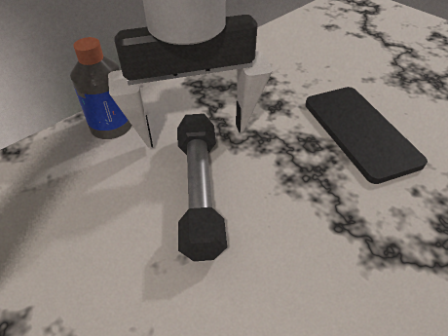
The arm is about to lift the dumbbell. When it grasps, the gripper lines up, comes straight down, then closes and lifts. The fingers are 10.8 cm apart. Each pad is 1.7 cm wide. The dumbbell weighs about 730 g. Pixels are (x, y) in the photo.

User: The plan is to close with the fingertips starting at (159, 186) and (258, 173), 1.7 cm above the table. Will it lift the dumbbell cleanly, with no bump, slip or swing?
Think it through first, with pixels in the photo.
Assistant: Way in: clear.
The fingers overlap it by 1.4 cm from their tips.
Width at the pads: 2.4 cm
Once gripped, the pads press on it head-on.
Weight: about 730 g
Center of mass: (198, 179), 0.2 cm horizontally from the middle of where it's gripped
The pads can hold that.
Answer: Yes.
